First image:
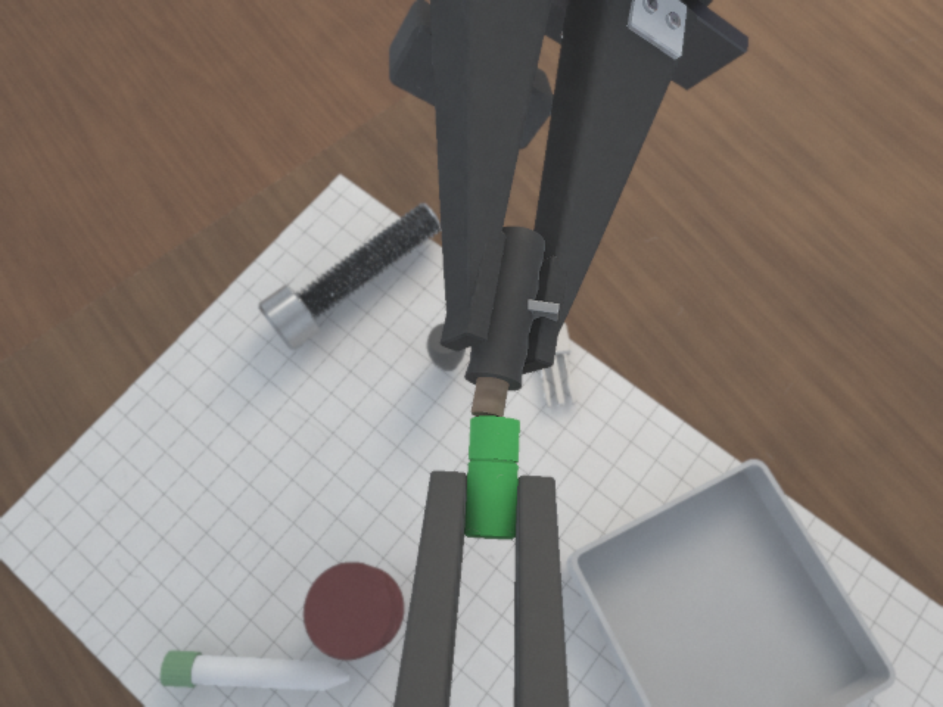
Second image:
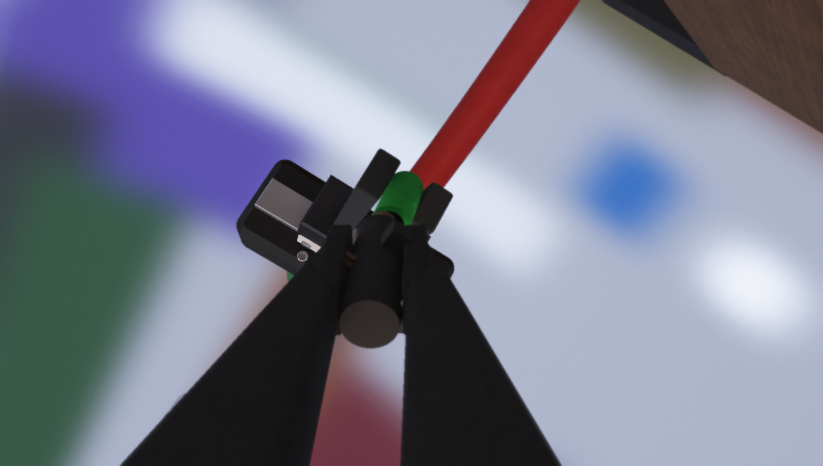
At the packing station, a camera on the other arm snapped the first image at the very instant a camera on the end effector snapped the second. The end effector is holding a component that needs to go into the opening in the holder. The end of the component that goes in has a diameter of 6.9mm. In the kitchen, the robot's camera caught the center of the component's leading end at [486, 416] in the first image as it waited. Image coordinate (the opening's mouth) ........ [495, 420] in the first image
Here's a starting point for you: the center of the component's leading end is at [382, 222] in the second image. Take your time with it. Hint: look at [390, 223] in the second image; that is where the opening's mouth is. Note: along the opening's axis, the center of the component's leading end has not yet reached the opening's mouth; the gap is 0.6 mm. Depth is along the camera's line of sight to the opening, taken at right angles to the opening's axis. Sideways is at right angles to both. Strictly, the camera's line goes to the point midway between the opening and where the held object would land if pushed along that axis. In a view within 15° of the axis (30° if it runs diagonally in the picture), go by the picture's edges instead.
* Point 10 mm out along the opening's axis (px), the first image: [497, 373]
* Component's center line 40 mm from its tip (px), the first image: [517, 245]
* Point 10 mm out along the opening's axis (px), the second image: [381, 243]
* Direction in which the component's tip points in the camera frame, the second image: [0.00, -0.48, 0.88]
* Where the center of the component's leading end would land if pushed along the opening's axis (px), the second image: [383, 221]
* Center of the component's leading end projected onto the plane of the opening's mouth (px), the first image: [486, 419]
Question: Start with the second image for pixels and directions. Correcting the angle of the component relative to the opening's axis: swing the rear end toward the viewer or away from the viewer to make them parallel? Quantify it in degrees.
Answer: Away, 4°
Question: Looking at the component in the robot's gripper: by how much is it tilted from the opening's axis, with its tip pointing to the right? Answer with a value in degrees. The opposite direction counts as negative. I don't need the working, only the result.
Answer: -8
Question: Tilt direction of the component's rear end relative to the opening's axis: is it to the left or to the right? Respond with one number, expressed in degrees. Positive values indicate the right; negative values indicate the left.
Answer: 8
